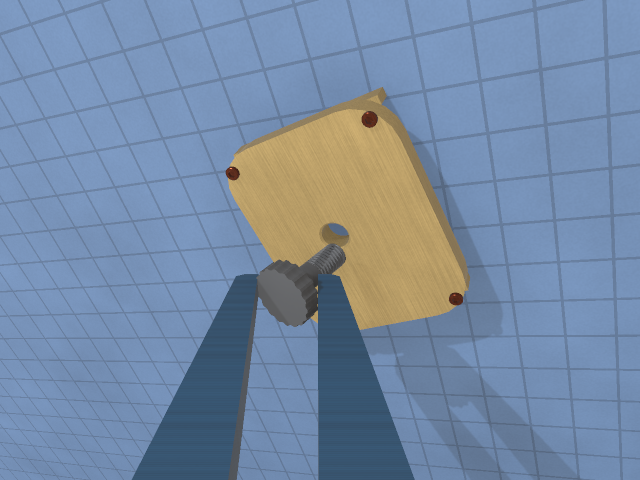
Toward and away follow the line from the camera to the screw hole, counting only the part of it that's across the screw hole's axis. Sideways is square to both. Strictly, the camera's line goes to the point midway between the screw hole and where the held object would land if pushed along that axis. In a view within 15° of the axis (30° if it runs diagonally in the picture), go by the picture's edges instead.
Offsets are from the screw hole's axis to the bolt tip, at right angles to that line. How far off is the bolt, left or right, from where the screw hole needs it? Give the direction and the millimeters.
2.9 mm right

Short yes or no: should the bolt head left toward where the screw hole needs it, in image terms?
Yes

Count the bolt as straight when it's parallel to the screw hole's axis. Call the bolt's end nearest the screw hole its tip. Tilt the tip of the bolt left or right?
Left

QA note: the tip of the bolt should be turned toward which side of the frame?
Left
